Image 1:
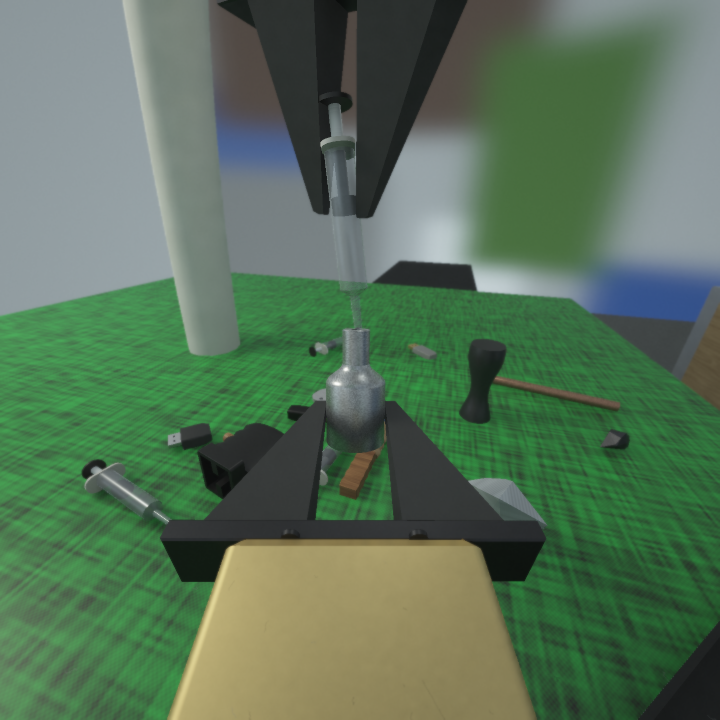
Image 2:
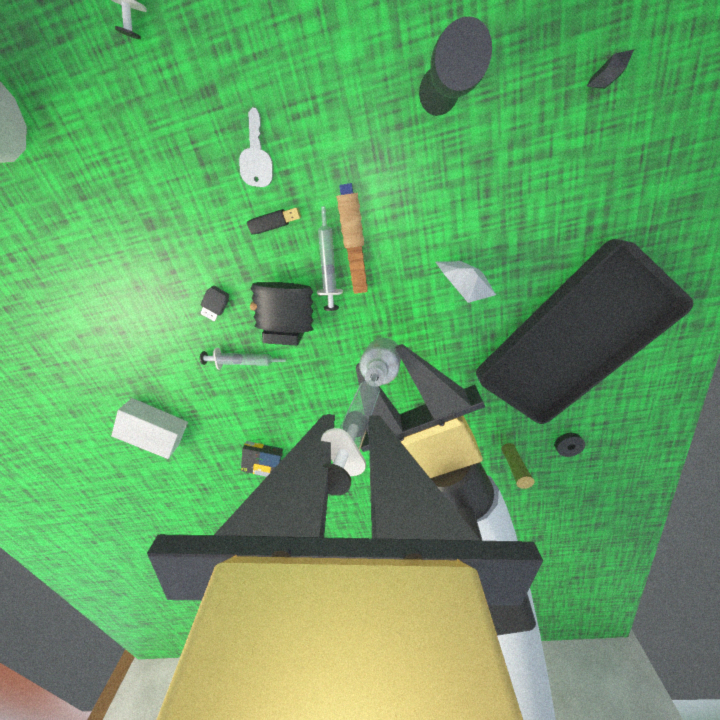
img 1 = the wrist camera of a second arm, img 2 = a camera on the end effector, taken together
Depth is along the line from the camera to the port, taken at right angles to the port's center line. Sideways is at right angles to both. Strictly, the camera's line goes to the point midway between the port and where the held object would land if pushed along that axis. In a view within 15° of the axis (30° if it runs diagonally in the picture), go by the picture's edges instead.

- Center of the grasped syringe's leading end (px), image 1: (358,328)
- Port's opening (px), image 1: (356,329)
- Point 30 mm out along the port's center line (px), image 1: (356,258)
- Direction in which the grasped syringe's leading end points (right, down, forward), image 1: [0.11, 0.95, 0.28]
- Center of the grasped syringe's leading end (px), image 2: (374,375)
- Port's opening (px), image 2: (374,377)
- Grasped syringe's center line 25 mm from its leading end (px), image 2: (366,396)
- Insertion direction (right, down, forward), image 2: [0.17, -0.27, 0.95]
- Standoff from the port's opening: 0.4 mm
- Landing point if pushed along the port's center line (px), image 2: (374,375)
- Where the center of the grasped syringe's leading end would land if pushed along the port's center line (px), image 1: (358,329)
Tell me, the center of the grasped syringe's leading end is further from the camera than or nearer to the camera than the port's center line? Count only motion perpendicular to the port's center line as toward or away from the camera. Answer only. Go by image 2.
Nearer
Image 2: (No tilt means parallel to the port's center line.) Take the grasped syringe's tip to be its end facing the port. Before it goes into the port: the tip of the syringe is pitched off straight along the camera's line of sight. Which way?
Toward the lens
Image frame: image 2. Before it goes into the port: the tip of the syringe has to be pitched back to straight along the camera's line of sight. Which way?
Away from the lens
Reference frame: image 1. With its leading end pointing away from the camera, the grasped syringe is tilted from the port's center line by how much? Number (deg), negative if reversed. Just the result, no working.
6
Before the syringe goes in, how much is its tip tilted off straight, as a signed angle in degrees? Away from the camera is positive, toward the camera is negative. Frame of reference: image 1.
+6°
